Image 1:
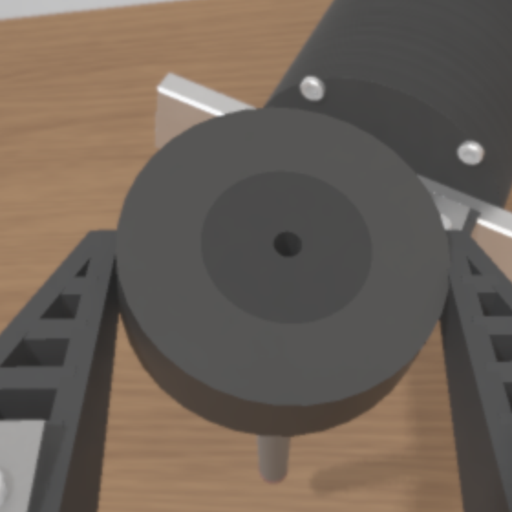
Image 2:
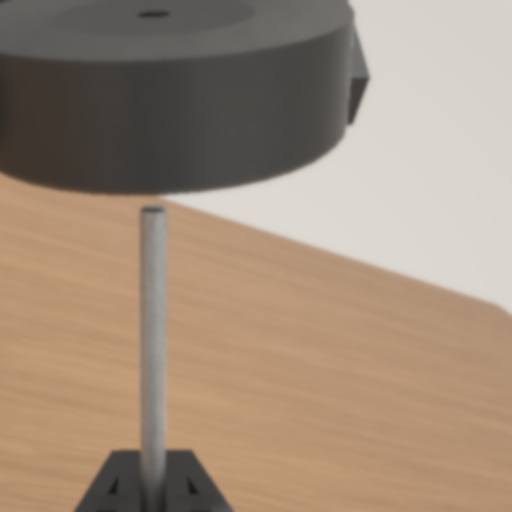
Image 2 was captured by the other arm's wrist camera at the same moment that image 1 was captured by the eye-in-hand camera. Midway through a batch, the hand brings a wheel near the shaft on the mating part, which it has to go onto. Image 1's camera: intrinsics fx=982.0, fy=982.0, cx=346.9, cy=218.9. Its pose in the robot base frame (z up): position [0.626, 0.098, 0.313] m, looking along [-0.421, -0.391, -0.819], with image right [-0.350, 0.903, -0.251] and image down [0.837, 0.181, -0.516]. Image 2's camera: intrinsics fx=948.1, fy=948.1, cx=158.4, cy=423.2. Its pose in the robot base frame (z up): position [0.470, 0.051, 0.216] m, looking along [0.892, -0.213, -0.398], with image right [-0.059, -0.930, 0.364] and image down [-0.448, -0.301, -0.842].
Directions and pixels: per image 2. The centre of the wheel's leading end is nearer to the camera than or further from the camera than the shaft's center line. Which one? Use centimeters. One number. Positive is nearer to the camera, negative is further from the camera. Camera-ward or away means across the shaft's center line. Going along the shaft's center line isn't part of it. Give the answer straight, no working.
+0.15
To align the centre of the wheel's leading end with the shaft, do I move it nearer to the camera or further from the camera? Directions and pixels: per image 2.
Further
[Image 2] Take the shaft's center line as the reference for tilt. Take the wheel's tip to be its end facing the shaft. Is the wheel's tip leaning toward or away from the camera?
It's leaning away from the camera.
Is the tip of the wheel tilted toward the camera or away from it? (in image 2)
away
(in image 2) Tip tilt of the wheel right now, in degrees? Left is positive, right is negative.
-3°
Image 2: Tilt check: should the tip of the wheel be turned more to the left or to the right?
left
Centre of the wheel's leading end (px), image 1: (276,287)
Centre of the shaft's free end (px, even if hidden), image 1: (274,317)
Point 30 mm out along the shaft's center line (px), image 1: (275,242)
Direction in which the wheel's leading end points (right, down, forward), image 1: [-0.18, 0.49, 0.85]
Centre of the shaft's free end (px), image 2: (153,206)
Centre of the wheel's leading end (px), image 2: (158,133)
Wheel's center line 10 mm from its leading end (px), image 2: (154,40)
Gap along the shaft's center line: 0.85 cm
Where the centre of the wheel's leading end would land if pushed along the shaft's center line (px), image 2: (157,209)
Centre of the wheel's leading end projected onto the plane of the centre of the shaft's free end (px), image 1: (275,306)
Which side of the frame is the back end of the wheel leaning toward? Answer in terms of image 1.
Right
